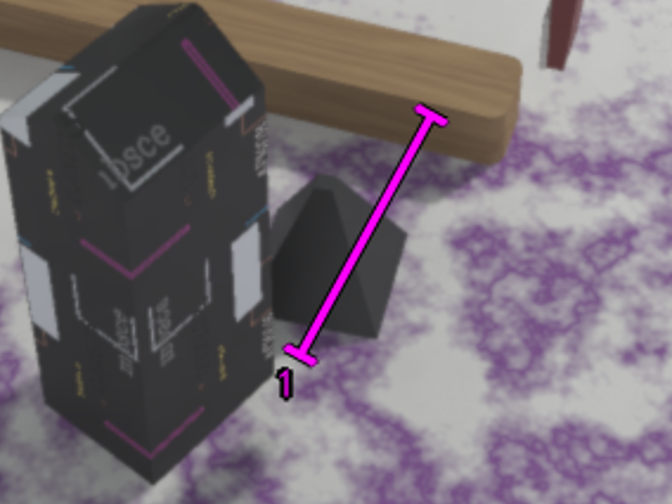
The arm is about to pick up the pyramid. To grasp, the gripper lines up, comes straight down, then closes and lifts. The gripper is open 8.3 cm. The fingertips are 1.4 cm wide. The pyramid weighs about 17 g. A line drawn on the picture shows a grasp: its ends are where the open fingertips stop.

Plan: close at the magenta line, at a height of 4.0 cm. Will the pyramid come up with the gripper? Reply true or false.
false
